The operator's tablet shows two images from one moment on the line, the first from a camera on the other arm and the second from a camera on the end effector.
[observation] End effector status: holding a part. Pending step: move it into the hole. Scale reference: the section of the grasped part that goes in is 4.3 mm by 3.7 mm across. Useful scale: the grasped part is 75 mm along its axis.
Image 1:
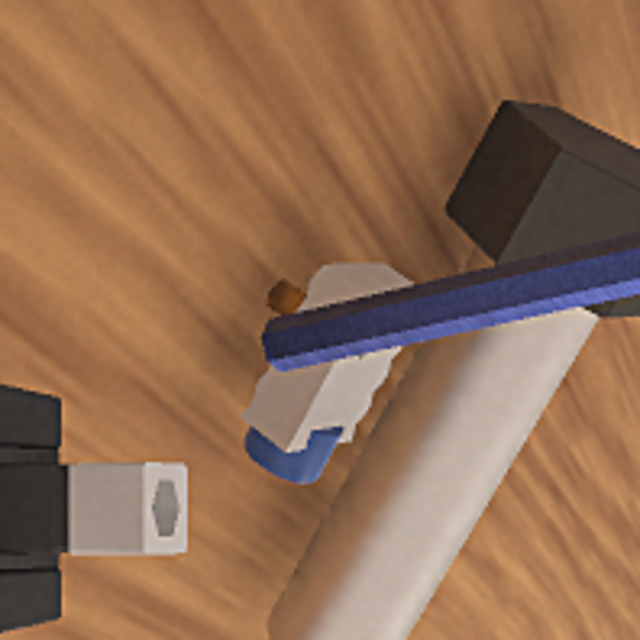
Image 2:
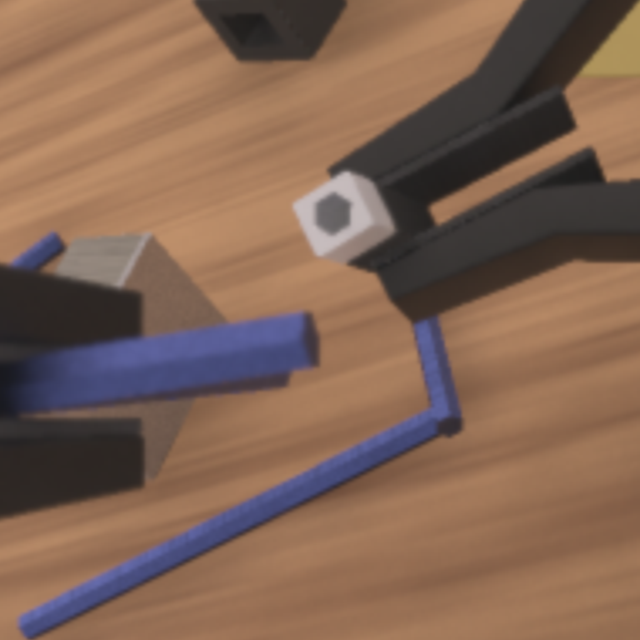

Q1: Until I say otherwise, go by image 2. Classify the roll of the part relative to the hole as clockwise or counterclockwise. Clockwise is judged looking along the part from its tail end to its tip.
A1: Clockwise
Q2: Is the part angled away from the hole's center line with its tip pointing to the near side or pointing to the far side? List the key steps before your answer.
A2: If it were straight, the part would be seen about 26° from end-on
It's seen about 17° from end-on
Its tail end leans 26 - 17 = 9° to the near side, so its tip points to the far side
Answer: Far side
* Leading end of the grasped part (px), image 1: (271, 346)
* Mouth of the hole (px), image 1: (165, 508)
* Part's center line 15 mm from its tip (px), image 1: (447, 306)
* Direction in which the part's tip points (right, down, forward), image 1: [-0.86, 0.15, 0.49]
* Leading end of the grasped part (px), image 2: (275, 371)
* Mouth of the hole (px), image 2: (332, 214)
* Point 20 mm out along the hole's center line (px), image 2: (248, 183)
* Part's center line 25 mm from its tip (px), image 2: (195, 377)
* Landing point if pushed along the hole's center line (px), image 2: (289, 373)
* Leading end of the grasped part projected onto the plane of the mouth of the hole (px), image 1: (230, 347)
